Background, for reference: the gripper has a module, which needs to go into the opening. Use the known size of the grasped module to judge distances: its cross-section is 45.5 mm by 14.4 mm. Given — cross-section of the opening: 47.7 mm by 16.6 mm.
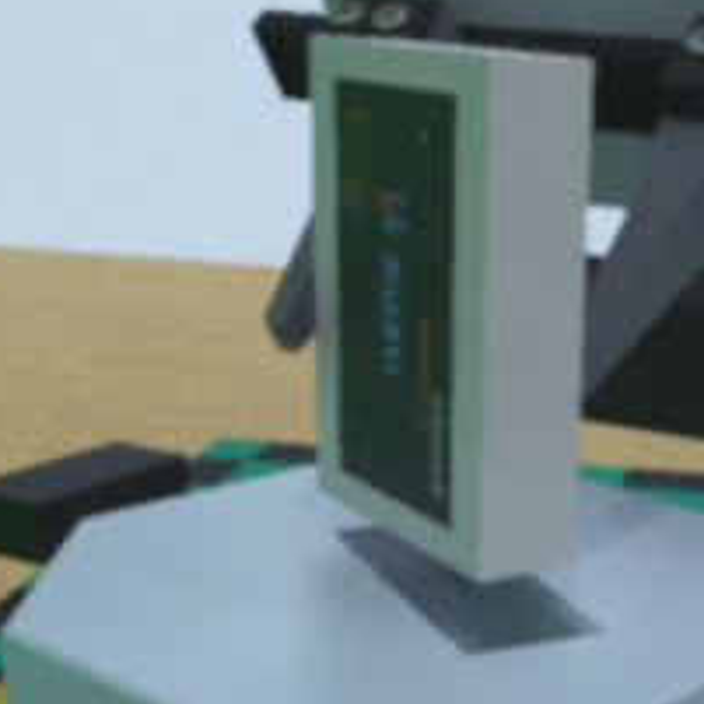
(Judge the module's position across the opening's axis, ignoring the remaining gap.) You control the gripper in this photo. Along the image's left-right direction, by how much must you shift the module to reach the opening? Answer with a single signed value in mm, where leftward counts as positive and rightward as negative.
-2.9 mm

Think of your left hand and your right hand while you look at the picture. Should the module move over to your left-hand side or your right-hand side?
It should move over to the right-hand side.
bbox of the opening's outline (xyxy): [342, 520, 592, 649]
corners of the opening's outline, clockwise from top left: (342, 532), (447, 520), (592, 629), (472, 649)
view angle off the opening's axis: 69 deg

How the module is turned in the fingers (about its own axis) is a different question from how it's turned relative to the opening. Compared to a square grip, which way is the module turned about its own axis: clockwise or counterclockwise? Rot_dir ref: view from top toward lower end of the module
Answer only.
clockwise
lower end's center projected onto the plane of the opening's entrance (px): (437, 563)

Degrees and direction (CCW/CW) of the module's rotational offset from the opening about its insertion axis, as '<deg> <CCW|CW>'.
8 CCW

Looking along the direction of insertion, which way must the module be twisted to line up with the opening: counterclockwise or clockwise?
clockwise
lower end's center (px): (438, 525)
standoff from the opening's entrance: 5.6 mm
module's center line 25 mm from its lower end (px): (440, 350)
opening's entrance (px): (458, 577)

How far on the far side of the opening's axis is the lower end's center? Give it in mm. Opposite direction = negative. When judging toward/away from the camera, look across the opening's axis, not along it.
5.9

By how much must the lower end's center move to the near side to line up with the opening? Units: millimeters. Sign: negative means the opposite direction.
5.9
